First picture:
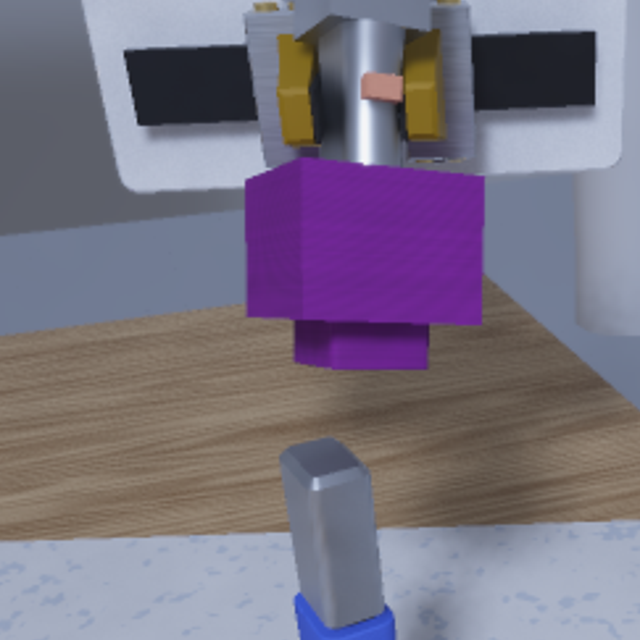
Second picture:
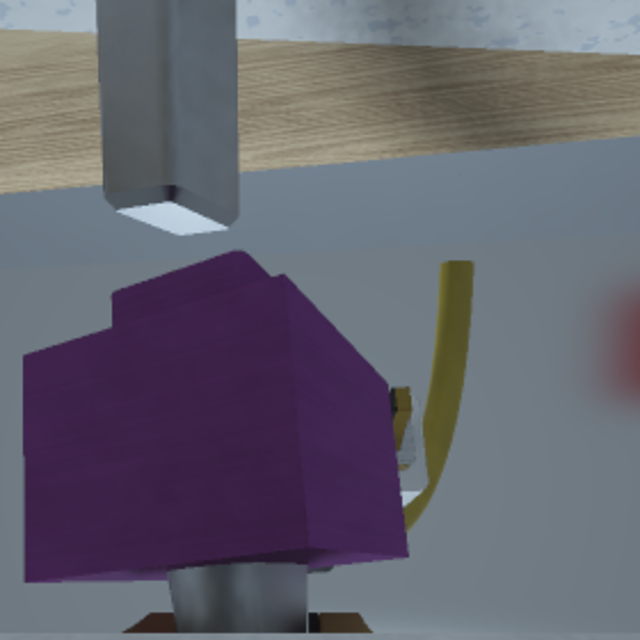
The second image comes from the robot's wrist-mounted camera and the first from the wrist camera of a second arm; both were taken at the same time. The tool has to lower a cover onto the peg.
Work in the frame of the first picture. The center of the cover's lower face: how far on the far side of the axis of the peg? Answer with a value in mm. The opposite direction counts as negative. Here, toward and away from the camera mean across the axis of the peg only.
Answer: +10
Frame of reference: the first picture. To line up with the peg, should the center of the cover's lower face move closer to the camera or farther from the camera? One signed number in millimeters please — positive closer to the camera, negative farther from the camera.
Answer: +10
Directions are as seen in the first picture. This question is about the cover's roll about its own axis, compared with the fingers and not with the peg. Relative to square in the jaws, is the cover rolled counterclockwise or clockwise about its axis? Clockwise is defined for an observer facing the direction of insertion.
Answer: counterclockwise
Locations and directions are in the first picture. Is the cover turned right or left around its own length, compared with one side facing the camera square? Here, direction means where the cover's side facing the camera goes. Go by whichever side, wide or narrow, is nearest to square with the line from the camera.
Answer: right
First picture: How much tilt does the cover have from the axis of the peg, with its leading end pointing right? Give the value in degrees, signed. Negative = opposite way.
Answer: -7
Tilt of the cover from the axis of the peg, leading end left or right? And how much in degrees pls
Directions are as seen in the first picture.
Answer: left, 7°
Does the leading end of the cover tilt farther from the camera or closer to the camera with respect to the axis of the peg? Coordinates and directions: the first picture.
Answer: closer
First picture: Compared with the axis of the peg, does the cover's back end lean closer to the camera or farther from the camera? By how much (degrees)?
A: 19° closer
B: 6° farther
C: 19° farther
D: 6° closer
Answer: C
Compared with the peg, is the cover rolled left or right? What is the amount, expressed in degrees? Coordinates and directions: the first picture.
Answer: left, 2°
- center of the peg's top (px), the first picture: (322, 456)
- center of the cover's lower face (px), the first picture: (359, 366)
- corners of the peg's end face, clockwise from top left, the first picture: (284, 447), (331, 435), (361, 465), (313, 478)
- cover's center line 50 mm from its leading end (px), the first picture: (360, 134)
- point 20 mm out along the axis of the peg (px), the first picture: (311, 373)
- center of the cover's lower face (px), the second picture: (224, 311)
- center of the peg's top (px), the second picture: (175, 220)
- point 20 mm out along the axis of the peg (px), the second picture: (178, 338)
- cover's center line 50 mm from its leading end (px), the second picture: (247, 631)
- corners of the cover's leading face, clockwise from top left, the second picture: (106, 292), (242, 245), (322, 326), (211, 356)
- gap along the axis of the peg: 17 mm
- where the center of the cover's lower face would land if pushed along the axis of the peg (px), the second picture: (222, 201)
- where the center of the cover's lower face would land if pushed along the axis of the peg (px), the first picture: (366, 432)
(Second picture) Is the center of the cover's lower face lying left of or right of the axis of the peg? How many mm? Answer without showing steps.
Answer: right, 8 mm
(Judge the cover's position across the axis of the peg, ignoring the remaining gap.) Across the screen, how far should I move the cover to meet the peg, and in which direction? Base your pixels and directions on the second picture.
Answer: 8 mm to the left
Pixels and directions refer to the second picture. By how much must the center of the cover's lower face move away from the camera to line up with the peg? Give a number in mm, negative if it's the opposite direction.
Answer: +12
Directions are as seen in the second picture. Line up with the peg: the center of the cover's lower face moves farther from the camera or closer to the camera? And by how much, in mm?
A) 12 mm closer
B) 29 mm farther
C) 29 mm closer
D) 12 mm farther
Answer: D
